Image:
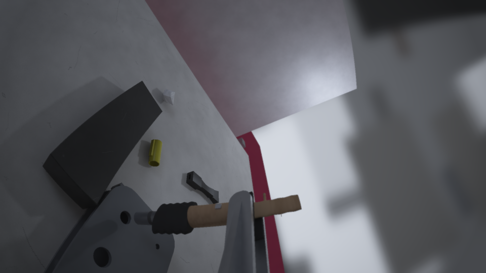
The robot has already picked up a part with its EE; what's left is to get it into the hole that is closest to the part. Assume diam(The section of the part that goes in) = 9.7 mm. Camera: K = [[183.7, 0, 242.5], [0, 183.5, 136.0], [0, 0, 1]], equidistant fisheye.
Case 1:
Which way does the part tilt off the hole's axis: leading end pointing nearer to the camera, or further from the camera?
Nearer

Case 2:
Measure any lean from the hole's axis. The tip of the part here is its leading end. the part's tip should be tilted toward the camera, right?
no

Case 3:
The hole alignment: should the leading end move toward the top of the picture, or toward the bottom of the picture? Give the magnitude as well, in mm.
Up, 1.9 mm

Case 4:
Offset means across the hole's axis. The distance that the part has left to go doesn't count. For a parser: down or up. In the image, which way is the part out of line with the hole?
down

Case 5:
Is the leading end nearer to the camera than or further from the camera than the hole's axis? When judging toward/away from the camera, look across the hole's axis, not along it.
Further

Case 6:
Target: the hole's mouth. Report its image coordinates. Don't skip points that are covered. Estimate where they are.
[125, 217]

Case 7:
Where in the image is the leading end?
[138, 218]

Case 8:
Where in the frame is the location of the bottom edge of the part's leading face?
[139, 224]

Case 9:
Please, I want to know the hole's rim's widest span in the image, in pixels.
13 px

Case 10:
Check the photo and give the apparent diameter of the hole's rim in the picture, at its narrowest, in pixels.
10 px

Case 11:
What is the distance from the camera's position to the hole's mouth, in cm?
14.9 cm

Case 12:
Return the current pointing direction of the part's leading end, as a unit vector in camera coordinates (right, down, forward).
[-0.97, 0.21, 0.13]

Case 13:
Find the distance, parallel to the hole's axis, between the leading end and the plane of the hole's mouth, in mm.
11.8 mm

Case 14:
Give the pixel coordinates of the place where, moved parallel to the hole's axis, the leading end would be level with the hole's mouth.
[129, 219]

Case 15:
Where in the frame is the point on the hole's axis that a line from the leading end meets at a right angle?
[134, 216]
